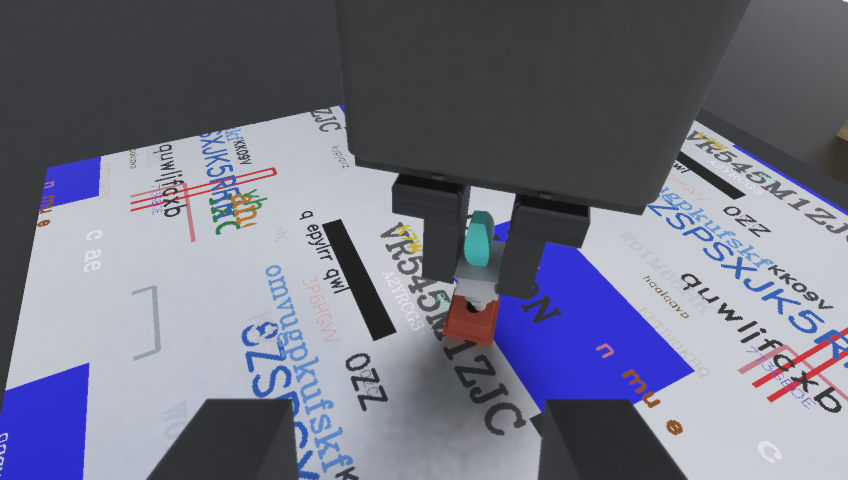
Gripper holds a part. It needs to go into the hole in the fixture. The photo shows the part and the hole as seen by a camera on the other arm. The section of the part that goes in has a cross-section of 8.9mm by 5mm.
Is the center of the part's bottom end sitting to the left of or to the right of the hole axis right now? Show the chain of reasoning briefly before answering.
Tip at [480, 303], hole at [474, 303]
Gap along the axis ≈ 0.6 mm
Pushed straight in, it lands at [480, 304]
Its miss has a component of 6.5 px right
Scale that way ≈ 2.33 px/mm
Offset = 6.5 / 2.33 = 2.8 mm
Final answer: right
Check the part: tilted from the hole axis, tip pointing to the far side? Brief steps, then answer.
Tip at [480, 303]
30 mm back along its center line: [480, 252]
If it were straight, that would be at [488, 256]
The difference has a component of 3.0 px to the far side
At about 1.9 px/mm, that's 3.0 / 1.9 = 1.6 mm
Its top leans asin(1.6 / 30) = 3° that way, so its tip points to the near side
Final answer: no
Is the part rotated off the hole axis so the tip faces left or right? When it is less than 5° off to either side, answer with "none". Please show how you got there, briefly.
Tip at [480, 303]
30 mm back along its center line: [480, 252]
If it were straight, that would be at [488, 256]
The difference has a component of 9.4 px left
At about 2.61 px/mm, that's 9.4 / 2.61 = 3.6 mm
Its top leans asin(3.6 / 30) = 7° that way, so its tip points right
Final answer: right
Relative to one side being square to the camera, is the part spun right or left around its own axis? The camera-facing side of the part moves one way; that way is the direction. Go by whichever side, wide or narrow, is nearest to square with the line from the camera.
left
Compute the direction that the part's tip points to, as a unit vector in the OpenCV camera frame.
[0.09, 0.74, 0.66]
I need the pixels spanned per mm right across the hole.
2.3
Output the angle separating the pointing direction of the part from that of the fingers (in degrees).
7
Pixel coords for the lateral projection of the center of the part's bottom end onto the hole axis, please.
[474, 302]
